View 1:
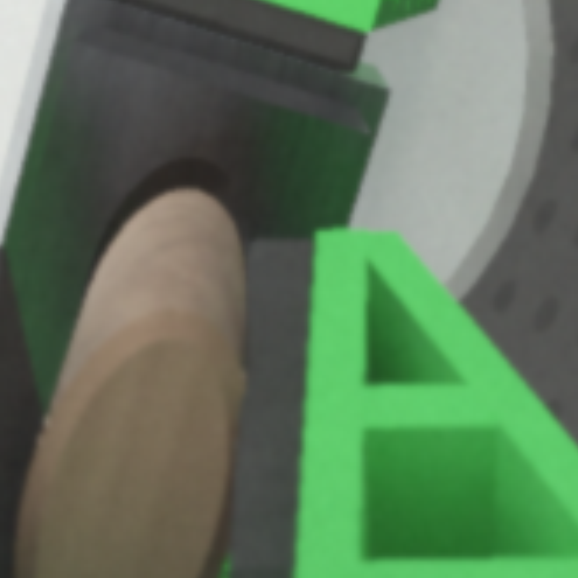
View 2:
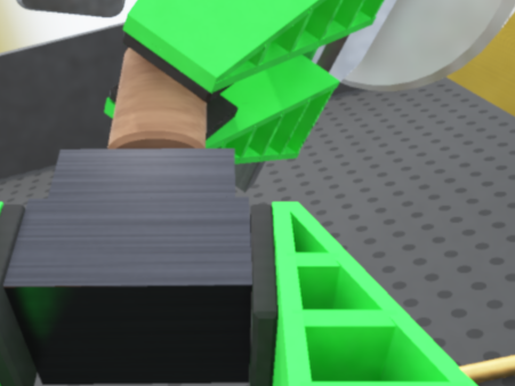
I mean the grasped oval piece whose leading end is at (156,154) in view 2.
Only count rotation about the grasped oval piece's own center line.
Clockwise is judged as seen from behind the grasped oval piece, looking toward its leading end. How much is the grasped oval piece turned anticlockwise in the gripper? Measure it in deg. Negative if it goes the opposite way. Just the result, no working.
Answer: -18.9
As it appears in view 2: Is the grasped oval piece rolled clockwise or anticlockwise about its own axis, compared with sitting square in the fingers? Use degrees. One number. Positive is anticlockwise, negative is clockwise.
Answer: 18.9
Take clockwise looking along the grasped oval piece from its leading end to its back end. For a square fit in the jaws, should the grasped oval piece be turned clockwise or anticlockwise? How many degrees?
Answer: clockwise, 18.9 degrees
